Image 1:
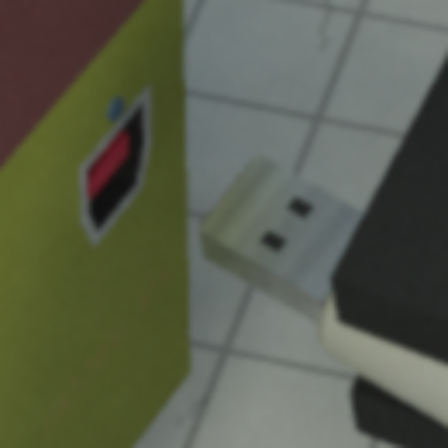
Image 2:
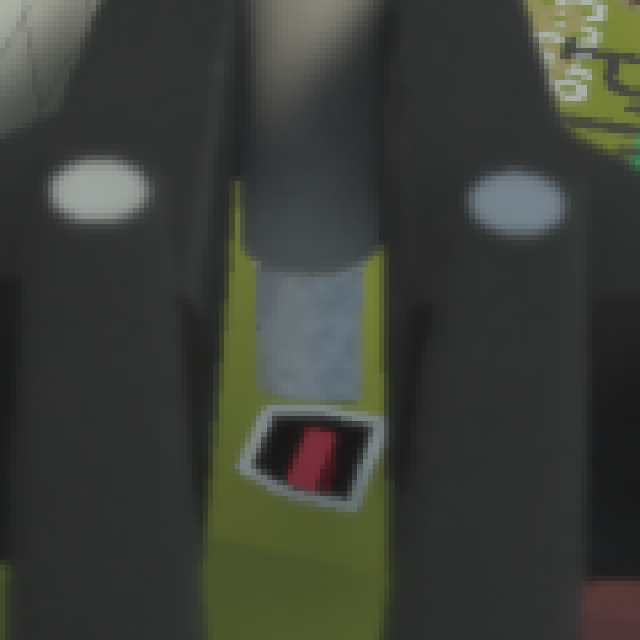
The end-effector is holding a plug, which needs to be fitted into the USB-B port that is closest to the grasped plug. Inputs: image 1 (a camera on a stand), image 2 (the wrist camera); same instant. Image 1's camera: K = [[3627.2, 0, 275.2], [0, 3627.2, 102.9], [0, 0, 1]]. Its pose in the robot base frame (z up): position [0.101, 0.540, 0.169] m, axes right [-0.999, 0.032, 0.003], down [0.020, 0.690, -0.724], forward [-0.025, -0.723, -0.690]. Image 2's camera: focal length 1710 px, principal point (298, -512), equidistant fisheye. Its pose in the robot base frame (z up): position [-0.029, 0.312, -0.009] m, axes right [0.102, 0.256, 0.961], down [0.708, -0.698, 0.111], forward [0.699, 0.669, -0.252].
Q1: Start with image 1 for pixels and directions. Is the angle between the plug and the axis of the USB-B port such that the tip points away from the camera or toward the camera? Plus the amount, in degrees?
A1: away, 1 deg

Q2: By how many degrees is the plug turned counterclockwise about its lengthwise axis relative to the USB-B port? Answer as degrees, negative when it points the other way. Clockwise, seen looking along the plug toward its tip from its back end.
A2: +14

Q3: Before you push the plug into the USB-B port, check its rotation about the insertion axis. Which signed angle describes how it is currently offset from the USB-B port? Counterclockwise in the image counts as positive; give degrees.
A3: +14°

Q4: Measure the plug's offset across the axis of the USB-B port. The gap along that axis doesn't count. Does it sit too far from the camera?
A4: Yes.

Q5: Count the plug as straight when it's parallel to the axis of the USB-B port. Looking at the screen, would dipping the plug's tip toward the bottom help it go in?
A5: Yes

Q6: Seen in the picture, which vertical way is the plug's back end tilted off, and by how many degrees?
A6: Down, 8°
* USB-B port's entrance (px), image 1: (115, 171)
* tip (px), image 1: (230, 213)
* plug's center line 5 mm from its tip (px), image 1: (283, 244)
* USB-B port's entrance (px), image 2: (311, 451)
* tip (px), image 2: (308, 371)
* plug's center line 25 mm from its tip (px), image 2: (311, 82)
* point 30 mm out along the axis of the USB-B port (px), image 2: (332, 160)
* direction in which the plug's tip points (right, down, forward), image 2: [-0.01, 0.99, 0.13]
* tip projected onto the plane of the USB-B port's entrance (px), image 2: (302, 456)
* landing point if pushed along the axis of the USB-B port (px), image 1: (120, 170)
